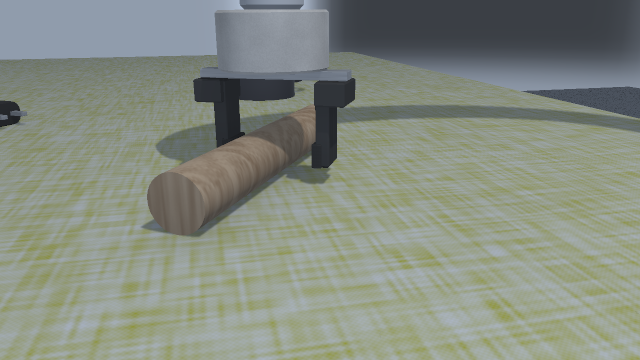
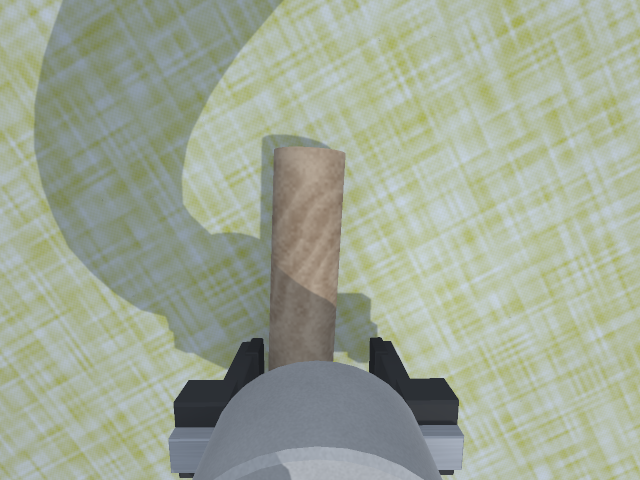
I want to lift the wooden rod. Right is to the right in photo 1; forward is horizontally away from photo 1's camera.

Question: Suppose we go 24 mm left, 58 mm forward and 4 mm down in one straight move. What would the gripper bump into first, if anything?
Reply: The wooden rod
